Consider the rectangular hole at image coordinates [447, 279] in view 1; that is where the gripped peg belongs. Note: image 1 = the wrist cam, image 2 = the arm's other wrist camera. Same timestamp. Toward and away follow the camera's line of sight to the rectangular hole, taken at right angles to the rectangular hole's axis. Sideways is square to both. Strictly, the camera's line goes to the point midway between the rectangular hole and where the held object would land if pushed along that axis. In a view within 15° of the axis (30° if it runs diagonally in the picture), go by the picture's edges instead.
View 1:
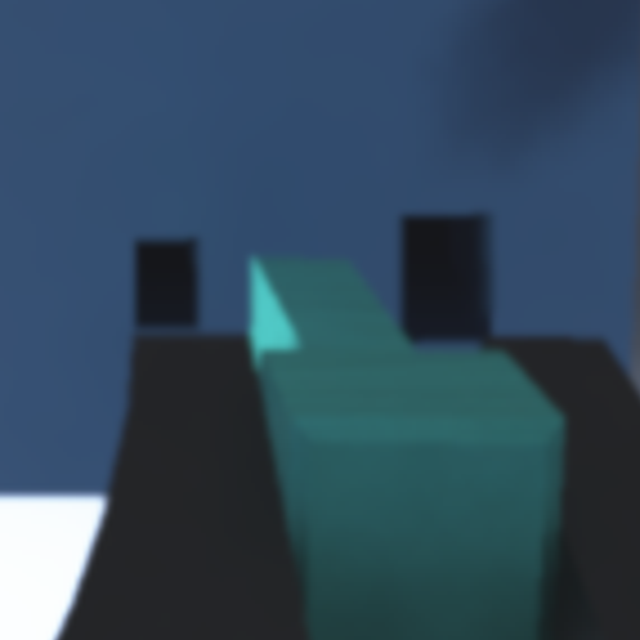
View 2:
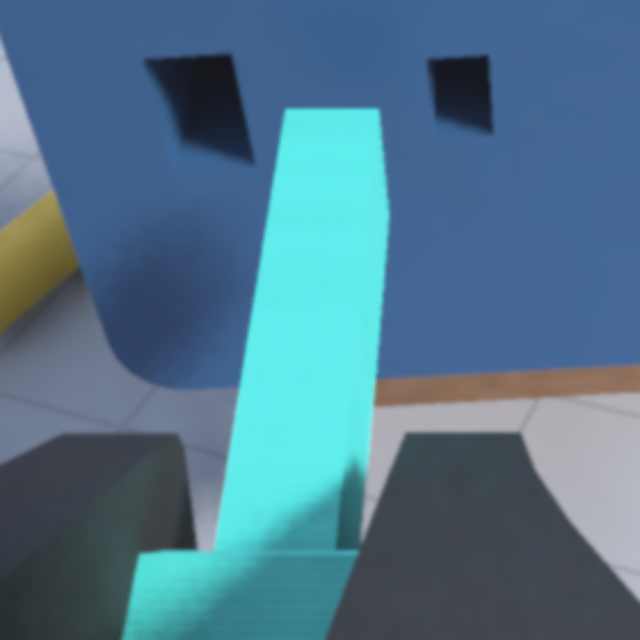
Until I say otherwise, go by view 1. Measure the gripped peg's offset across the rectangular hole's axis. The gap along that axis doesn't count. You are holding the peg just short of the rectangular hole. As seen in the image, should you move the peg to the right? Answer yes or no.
Yes
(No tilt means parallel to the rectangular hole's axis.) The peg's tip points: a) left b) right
a
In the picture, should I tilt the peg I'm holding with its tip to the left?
No
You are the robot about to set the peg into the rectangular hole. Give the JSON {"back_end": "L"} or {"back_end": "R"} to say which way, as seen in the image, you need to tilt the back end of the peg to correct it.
{"back_end": "L"}
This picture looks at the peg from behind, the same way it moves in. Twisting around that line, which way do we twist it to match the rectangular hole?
Counterclockwise.
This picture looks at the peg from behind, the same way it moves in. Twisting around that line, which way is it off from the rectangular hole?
Clockwise.
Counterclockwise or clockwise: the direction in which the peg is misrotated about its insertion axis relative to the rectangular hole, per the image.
clockwise
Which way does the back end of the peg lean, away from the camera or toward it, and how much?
Toward the camera, 3 degrees.
